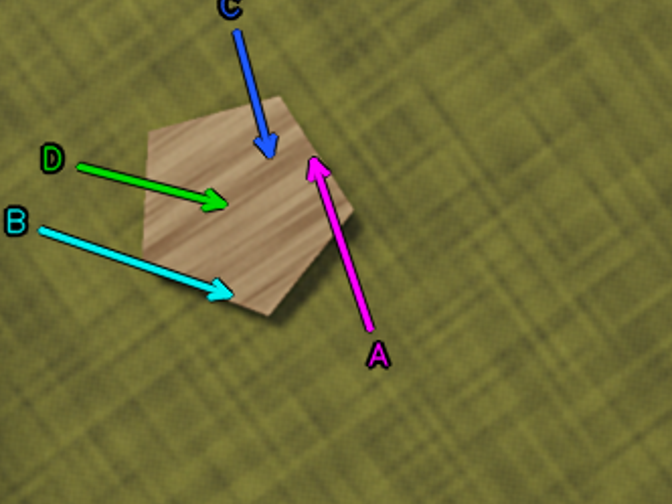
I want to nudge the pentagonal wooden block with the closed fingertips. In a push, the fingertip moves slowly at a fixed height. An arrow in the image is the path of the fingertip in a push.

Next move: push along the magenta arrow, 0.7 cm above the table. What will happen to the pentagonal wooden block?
It slides, and turns counterclockwise by about 35° (seen from above).
